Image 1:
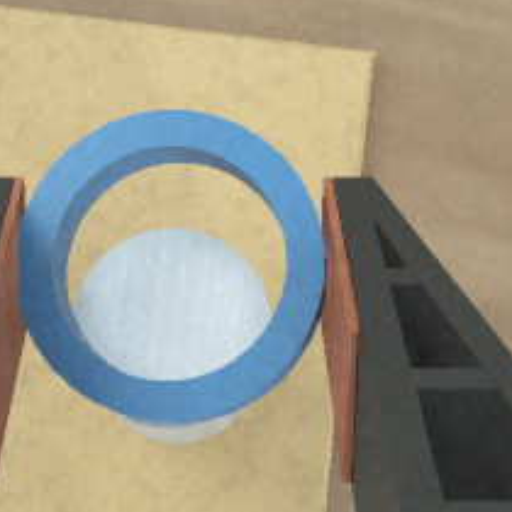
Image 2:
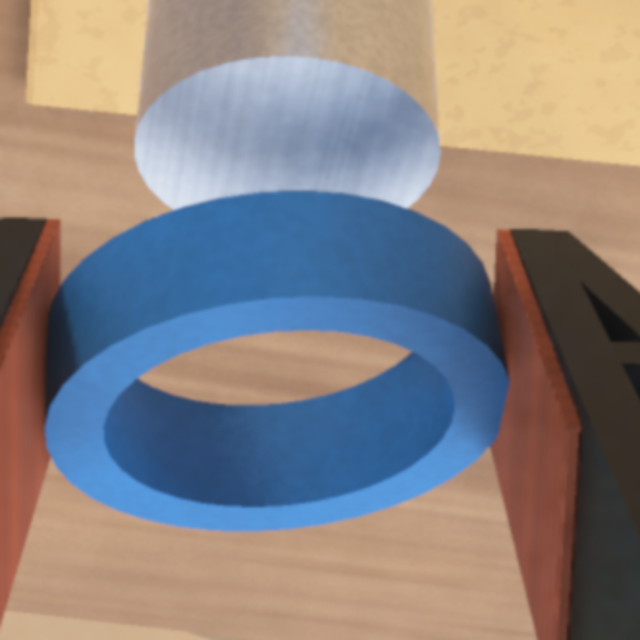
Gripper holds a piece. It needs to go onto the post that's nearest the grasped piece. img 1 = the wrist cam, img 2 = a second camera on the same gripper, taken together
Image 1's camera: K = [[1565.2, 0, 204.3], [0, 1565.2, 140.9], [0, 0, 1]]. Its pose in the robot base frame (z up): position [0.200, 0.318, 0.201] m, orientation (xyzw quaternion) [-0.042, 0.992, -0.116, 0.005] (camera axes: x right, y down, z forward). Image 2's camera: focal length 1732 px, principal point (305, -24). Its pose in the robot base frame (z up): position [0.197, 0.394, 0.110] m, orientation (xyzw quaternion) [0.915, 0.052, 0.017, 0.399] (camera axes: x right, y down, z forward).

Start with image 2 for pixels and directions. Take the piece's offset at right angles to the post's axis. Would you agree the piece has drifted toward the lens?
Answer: No
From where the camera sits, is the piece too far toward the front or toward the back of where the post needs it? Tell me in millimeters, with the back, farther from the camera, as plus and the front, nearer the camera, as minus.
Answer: +4.1 mm
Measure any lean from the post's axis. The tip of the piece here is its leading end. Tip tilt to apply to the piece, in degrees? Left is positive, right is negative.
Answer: -6°
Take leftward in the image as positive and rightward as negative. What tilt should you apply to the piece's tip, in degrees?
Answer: -6°
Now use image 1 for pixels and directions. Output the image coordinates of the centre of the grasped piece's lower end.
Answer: (177, 273)
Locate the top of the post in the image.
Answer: (171, 327)
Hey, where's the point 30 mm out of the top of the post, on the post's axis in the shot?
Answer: (164, 287)
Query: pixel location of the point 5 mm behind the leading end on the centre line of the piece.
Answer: (171, 265)
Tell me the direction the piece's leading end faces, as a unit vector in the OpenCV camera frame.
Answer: [0.10, 0.22, 0.97]
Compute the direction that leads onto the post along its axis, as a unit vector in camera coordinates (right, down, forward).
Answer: [0.00, 0.23, 0.97]
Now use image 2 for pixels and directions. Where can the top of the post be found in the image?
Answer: (287, 155)
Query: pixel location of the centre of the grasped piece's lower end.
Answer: (270, 319)
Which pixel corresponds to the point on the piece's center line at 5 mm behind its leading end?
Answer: (277, 387)
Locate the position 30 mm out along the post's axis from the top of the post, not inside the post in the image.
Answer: (278, 582)
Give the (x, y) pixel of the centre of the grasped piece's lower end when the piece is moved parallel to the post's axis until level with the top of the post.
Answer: (274, 190)
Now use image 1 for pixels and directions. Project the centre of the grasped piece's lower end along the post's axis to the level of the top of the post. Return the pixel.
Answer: (179, 287)
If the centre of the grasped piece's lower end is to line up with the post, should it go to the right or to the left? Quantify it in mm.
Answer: 0.8 mm left
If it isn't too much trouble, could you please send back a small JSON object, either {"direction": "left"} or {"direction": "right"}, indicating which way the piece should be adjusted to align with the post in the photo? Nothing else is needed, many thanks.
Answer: {"direction": "left"}
